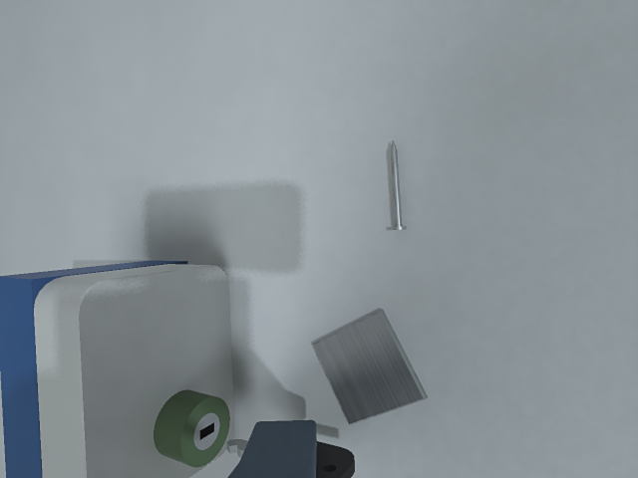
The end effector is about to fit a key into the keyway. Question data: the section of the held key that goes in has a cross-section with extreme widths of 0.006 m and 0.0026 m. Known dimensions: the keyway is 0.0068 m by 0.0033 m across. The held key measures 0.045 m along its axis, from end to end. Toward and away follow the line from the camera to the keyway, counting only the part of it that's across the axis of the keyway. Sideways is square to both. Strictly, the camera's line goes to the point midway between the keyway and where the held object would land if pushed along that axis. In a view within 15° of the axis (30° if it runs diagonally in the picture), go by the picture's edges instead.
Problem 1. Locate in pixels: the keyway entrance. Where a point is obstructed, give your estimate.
(207, 431)
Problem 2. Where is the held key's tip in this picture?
(228, 444)
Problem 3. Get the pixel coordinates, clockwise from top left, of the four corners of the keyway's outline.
(199, 430), (214, 422), (214, 431), (199, 440)
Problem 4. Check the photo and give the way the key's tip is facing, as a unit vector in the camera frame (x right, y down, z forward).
[-0.87, 0.03, 0.50]
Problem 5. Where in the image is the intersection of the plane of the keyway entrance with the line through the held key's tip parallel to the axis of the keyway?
(214, 439)
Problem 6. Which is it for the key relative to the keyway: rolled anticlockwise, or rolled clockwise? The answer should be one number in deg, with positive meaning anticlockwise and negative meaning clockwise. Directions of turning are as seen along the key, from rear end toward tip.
-2.0
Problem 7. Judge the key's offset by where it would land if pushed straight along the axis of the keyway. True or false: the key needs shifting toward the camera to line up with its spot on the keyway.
True
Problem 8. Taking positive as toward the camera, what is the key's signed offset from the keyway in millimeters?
-5.3 mm
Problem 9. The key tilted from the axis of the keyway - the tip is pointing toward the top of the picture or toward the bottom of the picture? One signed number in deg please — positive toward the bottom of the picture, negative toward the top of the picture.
+1.3
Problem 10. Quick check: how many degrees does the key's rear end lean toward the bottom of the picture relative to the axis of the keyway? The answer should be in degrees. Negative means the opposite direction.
-1.3
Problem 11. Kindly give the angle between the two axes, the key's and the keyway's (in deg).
1.4 degrees
